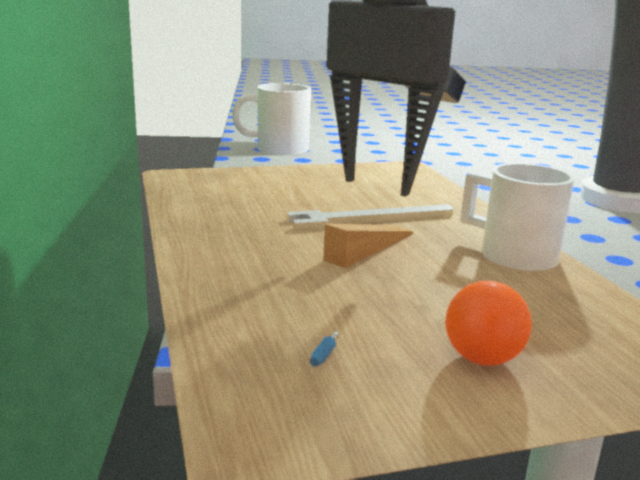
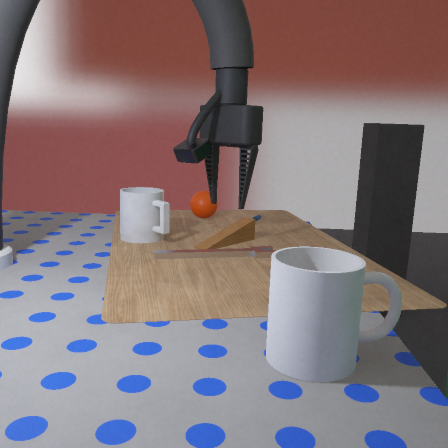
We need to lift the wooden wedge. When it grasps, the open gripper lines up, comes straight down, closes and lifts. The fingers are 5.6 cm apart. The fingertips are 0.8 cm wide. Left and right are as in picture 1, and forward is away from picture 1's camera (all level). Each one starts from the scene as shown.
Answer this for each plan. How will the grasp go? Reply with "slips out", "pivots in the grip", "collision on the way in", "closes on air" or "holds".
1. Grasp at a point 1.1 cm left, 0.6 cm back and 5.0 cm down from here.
holds
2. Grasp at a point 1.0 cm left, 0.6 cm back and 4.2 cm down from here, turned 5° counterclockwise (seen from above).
holds
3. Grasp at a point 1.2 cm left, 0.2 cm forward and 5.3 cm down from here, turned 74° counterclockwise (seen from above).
collision on the way in
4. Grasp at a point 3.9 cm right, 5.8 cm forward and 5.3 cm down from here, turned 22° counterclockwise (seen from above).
closes on air
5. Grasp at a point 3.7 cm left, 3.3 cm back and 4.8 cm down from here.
holds
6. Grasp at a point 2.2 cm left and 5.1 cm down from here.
holds
